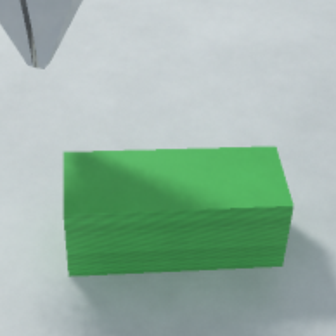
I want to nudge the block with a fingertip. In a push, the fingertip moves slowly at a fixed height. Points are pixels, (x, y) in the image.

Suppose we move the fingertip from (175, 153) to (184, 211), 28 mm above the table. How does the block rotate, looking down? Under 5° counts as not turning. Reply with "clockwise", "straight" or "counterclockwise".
clockwise
